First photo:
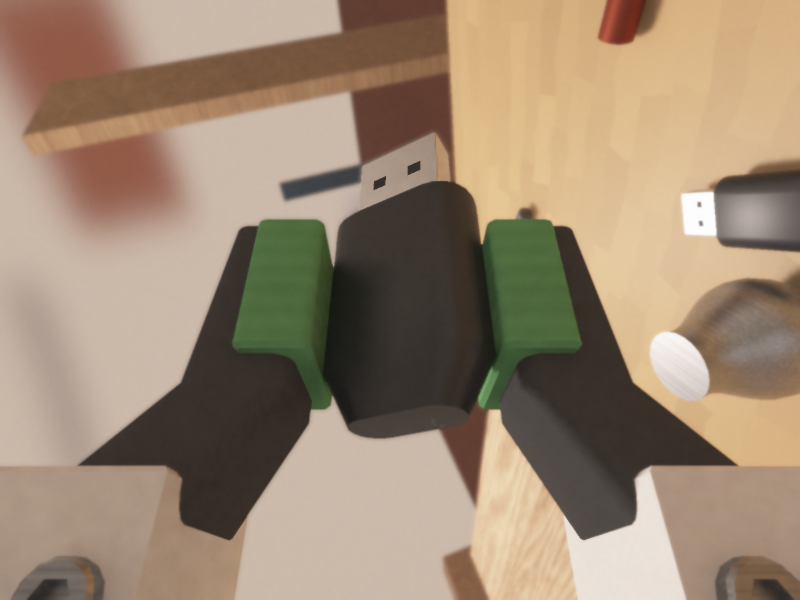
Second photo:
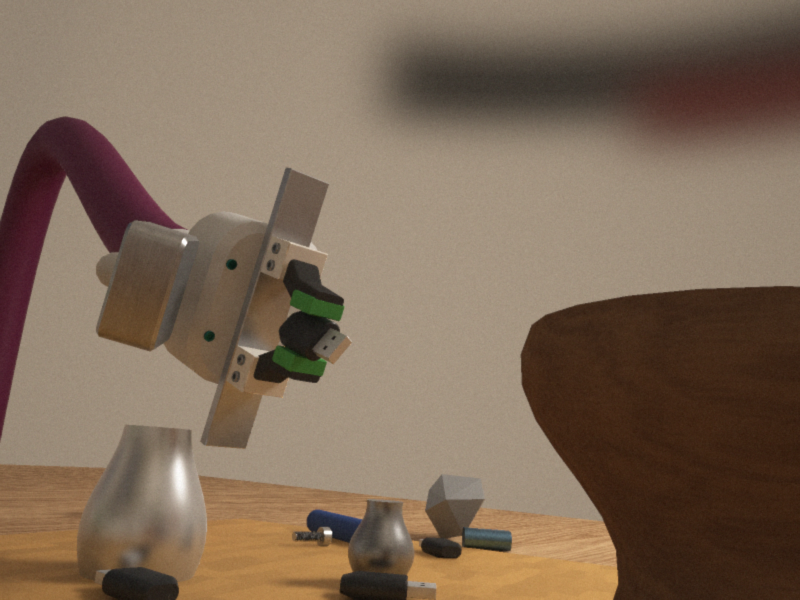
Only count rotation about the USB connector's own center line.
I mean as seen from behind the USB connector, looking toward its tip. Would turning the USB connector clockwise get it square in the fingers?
Yes

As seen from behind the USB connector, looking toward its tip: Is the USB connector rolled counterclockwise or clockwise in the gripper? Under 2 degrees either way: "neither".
Counterclockwise

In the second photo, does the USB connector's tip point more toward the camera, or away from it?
Toward
